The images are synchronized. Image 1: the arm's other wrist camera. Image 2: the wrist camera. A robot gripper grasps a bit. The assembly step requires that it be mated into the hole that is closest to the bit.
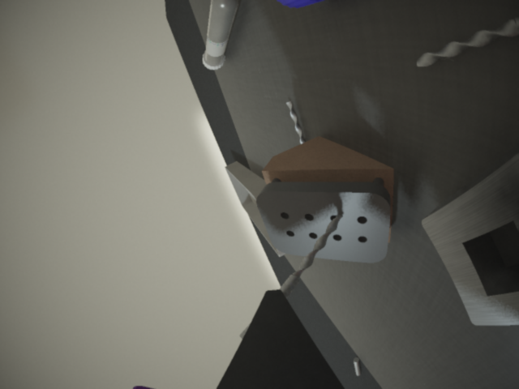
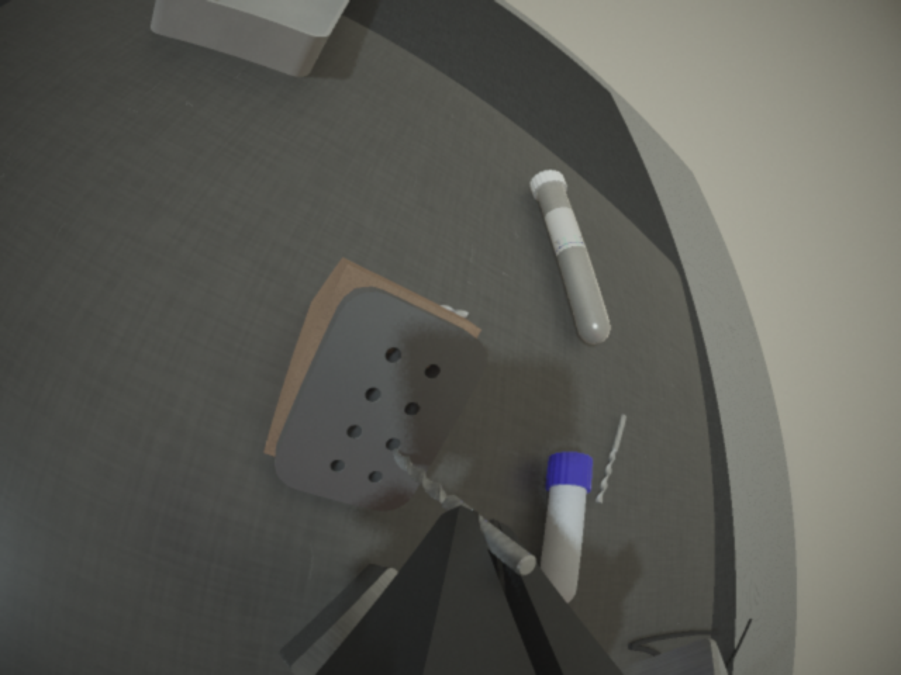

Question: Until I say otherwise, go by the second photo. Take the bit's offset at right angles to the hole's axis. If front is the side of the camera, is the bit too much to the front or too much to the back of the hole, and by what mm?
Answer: Too much to the back, 3.1 mm.
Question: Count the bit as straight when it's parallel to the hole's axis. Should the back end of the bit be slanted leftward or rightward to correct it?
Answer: It should be slanted leftward.
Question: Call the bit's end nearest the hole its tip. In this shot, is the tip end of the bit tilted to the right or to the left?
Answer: It's tilted to the left.
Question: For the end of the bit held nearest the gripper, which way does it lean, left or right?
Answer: right
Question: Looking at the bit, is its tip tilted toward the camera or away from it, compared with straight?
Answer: away
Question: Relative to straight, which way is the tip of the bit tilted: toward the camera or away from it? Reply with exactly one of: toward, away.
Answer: away
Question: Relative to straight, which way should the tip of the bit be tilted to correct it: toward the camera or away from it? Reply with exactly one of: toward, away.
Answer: toward
